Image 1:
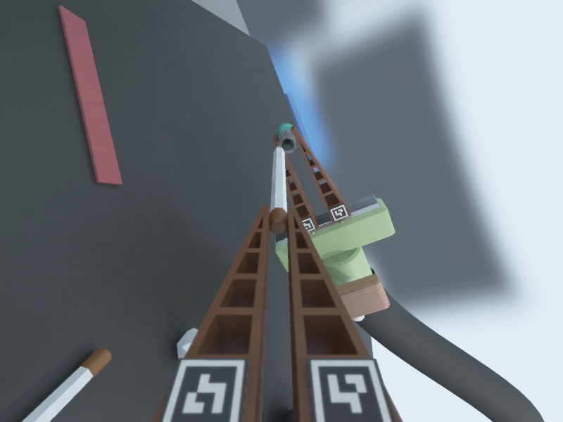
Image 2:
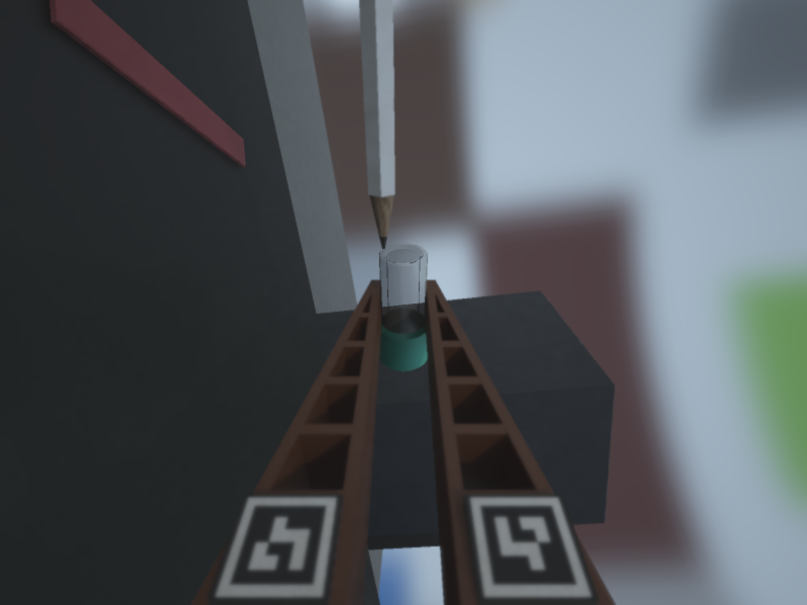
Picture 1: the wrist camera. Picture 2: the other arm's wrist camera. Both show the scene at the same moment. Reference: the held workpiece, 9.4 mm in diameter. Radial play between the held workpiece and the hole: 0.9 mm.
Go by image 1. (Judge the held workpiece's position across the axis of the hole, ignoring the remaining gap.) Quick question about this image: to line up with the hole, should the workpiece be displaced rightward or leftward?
It should be displaced rightward.
